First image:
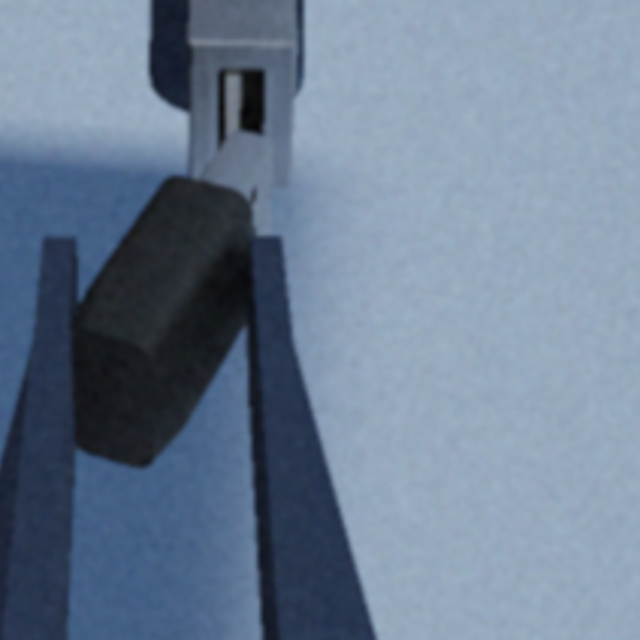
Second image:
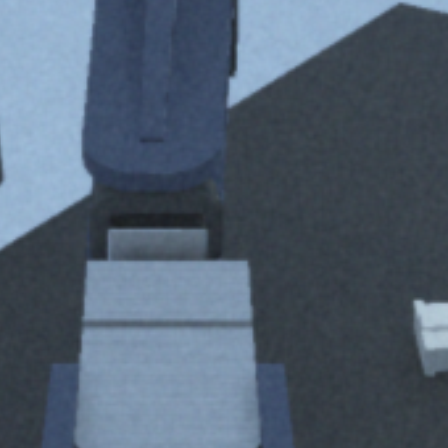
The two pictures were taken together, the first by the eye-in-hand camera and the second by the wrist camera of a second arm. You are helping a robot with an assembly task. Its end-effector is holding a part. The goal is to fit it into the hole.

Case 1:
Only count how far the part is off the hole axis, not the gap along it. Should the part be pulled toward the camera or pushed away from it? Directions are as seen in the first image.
pulled

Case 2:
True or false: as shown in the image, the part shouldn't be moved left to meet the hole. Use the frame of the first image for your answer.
False

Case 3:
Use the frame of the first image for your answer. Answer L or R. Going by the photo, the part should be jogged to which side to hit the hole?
L

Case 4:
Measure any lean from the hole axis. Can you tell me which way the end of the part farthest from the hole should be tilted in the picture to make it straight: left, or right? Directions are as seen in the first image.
Right
